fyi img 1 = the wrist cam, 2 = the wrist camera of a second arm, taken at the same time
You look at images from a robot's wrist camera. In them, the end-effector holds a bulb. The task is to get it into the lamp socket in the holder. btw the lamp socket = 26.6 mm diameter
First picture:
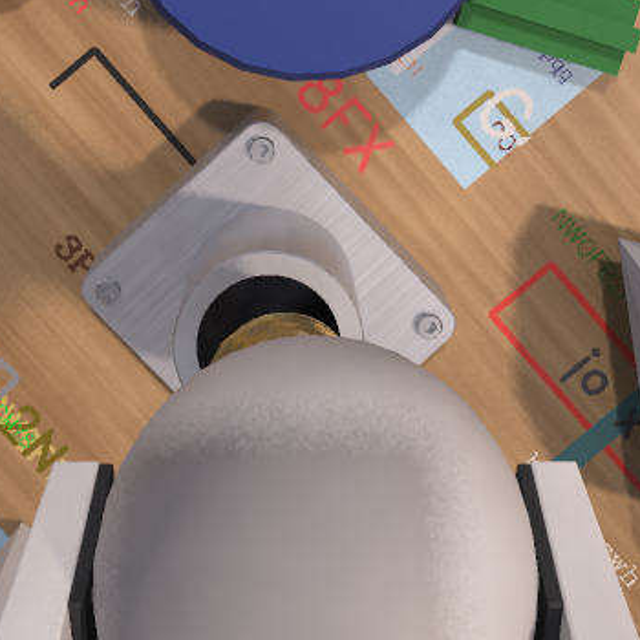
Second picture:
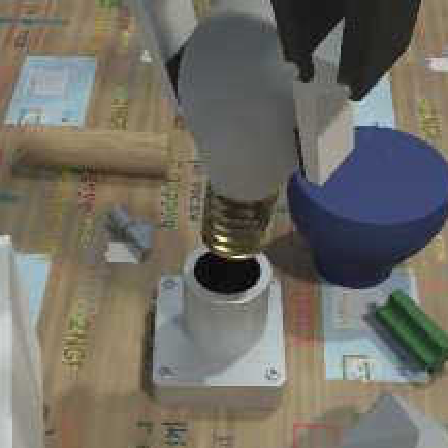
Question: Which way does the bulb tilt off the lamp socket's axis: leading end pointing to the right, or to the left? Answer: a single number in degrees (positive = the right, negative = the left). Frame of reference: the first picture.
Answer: -4

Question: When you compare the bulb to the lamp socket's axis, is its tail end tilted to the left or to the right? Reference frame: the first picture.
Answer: right

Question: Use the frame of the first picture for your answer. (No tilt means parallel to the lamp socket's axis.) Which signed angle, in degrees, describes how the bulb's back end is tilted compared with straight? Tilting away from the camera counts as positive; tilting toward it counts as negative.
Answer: -4°

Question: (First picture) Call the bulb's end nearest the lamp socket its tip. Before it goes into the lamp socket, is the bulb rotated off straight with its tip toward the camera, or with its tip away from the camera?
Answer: It's rotated with its tip away from the camera.
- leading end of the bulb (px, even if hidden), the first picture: x=282, y=385
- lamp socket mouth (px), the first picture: x=268, y=345
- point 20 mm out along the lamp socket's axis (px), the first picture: x=267, y=394
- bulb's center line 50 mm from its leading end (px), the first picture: x=309, y=535
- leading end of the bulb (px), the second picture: x=234, y=238
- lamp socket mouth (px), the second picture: x=227, y=270
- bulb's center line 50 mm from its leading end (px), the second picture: x=256, y=108
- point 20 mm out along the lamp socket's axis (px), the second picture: x=229, y=228
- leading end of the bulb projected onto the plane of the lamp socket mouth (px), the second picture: x=232, y=273
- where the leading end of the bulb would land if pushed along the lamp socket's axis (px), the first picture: x=282, y=345

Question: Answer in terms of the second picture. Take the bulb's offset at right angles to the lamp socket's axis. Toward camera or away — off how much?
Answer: 1.5 mm toward the camera.

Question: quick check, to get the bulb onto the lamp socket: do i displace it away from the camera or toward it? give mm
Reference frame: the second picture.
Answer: away from the camera, 1.5 mm
